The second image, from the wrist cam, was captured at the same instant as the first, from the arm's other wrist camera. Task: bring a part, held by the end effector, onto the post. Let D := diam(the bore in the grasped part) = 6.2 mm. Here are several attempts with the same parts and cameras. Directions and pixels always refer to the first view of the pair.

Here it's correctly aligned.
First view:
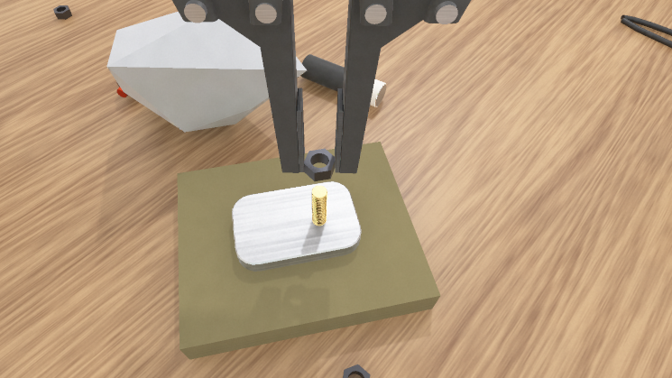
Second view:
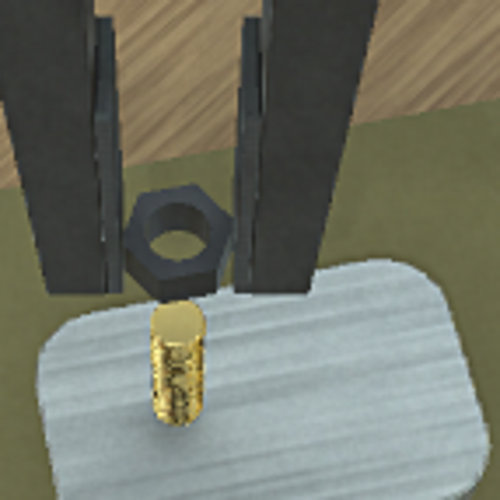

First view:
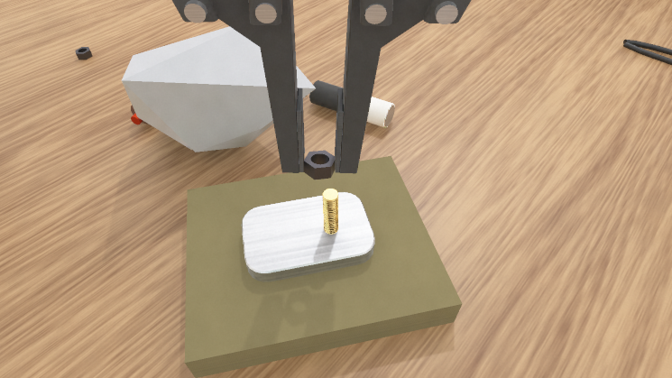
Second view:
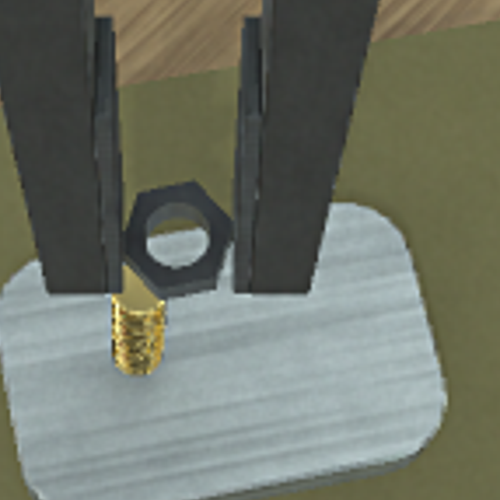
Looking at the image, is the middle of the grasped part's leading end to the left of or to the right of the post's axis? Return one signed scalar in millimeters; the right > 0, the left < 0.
-3.6
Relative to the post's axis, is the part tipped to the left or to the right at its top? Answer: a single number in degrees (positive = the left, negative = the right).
-3.3
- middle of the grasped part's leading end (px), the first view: (319, 171)
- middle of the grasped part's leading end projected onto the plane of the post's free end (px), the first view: (320, 193)

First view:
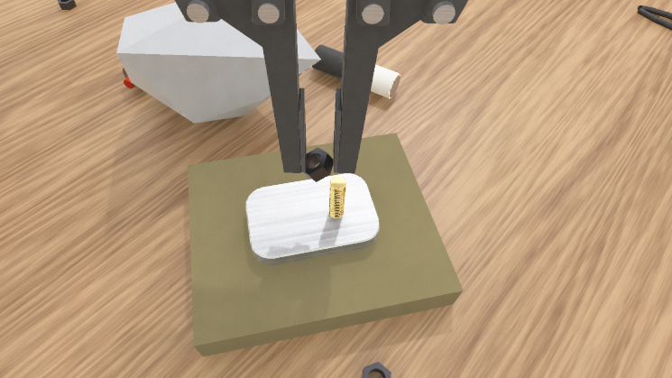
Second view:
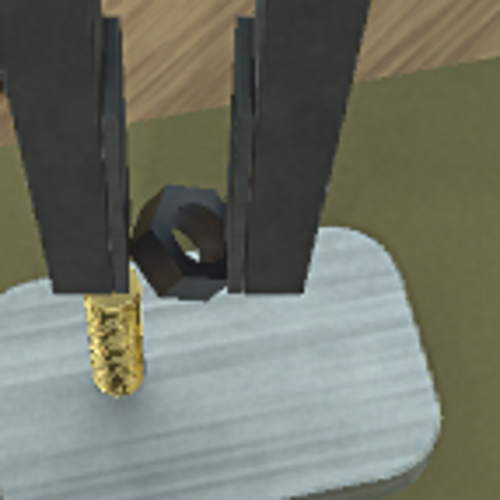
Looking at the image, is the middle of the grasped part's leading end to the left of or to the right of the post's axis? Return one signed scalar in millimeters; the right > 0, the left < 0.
-6.2
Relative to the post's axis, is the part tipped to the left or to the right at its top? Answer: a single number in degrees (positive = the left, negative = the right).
30.9
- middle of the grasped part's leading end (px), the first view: (321, 168)
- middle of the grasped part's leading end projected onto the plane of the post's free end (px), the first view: (321, 180)

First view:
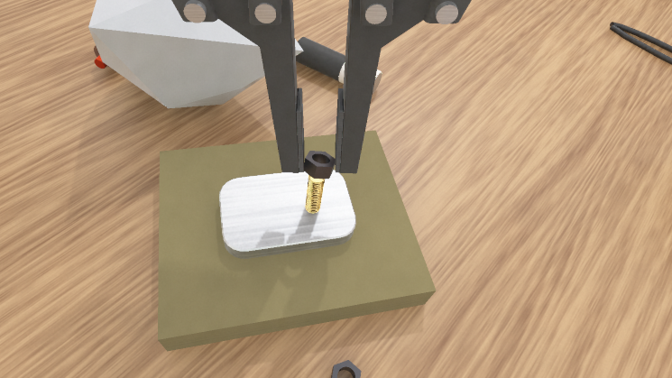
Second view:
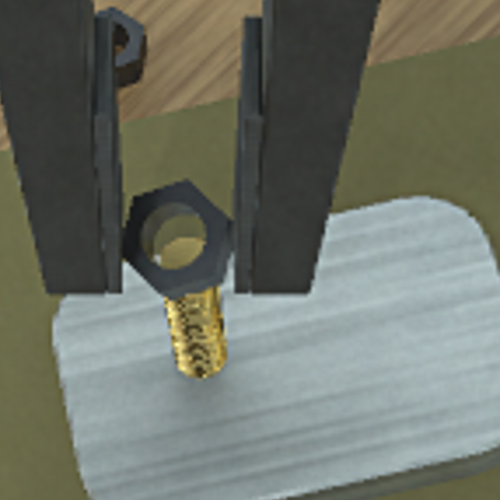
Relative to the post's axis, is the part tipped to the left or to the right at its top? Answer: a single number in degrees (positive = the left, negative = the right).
-6.2
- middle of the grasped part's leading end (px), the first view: (317, 171)
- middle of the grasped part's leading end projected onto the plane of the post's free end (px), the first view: (317, 175)

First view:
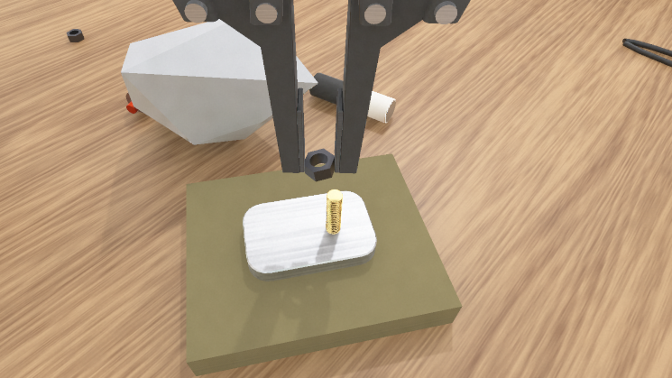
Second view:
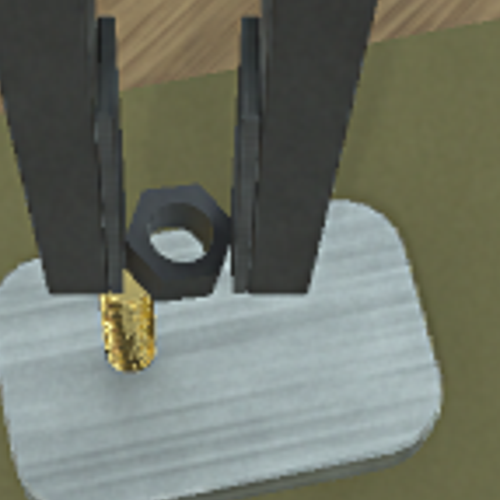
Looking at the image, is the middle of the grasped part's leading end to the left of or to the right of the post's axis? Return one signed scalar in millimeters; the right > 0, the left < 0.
-5.1
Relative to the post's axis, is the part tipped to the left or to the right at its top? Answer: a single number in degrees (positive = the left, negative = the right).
8.9
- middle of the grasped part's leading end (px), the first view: (321, 170)
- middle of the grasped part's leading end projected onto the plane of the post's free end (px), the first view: (320, 189)

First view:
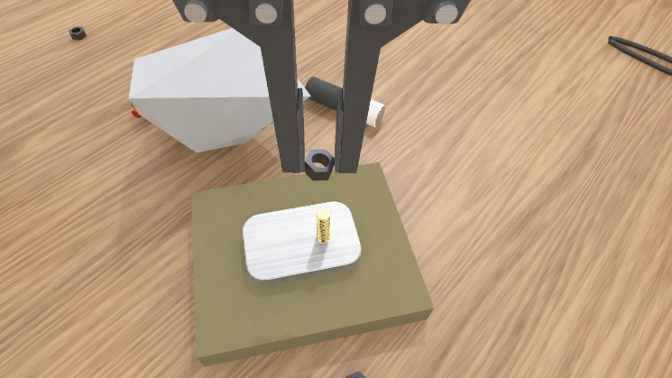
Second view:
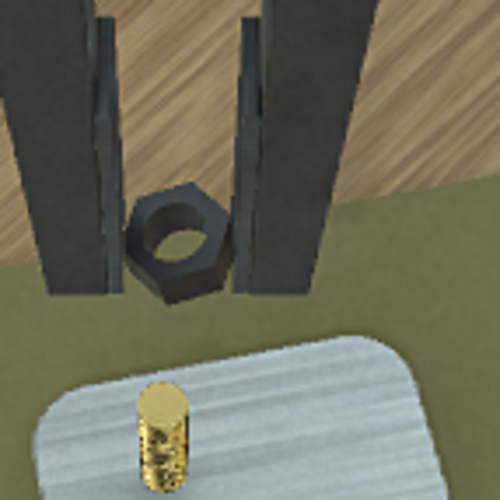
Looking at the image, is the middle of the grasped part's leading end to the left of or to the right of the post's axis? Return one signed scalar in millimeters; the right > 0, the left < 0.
-2.4
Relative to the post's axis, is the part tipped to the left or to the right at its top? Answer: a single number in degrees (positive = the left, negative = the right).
-11.6
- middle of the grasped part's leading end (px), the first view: (317, 169)
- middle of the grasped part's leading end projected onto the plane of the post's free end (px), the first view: (317, 216)
